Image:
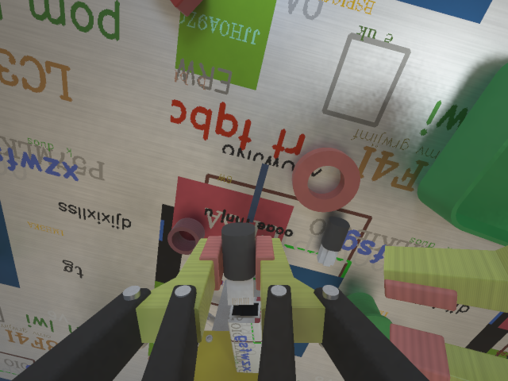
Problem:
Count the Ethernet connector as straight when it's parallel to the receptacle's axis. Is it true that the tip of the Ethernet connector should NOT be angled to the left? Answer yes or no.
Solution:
yes

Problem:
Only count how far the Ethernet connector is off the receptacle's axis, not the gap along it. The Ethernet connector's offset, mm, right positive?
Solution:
-1.4 mm

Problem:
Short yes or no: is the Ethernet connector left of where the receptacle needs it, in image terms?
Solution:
Yes

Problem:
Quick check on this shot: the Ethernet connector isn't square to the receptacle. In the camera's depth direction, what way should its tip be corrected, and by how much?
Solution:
Away from the camera, 7°

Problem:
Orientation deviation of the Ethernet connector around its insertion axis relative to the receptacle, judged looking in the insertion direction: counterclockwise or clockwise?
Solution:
counterclockwise
